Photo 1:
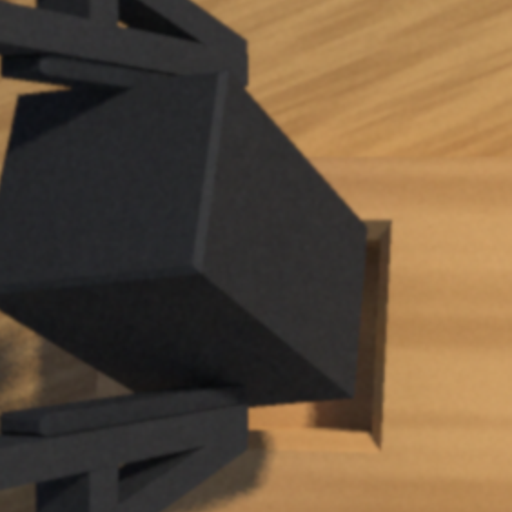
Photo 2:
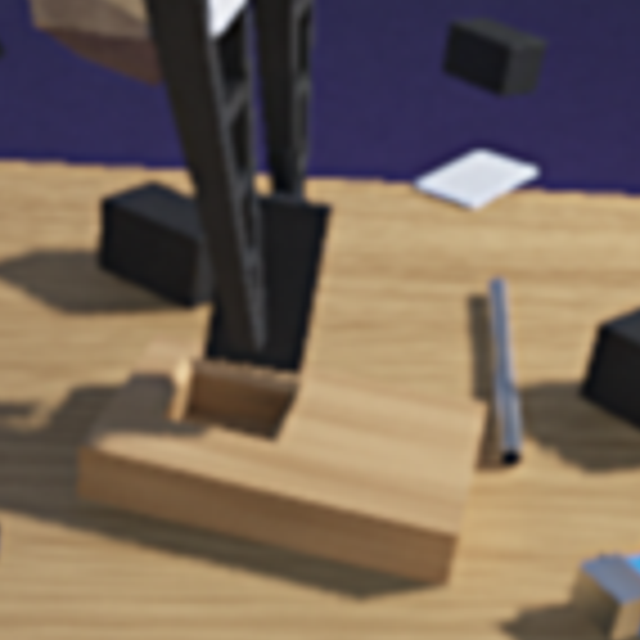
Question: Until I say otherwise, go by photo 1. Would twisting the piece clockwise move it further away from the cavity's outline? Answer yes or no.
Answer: No
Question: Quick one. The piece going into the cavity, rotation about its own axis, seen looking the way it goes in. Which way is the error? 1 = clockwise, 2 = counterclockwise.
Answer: 2
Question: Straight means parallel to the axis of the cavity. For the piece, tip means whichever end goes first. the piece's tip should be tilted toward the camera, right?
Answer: no
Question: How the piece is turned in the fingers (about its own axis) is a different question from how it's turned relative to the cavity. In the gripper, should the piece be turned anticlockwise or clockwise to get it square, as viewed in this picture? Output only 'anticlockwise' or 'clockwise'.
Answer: clockwise
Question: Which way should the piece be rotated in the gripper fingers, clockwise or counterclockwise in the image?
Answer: Clockwise
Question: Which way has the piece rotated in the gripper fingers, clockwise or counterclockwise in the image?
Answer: Counterclockwise
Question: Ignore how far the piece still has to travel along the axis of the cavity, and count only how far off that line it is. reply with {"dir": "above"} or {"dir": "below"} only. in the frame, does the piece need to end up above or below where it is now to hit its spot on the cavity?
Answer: {"dir": "below"}
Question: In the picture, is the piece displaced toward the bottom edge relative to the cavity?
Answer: No
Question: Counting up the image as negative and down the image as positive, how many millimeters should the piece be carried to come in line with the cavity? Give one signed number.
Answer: +1.3 mm
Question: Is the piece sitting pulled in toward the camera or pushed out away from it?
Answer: Pulled in toward the camera, 3.9 mm.
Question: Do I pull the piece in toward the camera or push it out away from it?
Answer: Push it out away from the camera, 3.9 mm.
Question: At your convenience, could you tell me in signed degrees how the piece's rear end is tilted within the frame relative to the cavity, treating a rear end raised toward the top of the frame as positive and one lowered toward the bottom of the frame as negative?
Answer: +19°
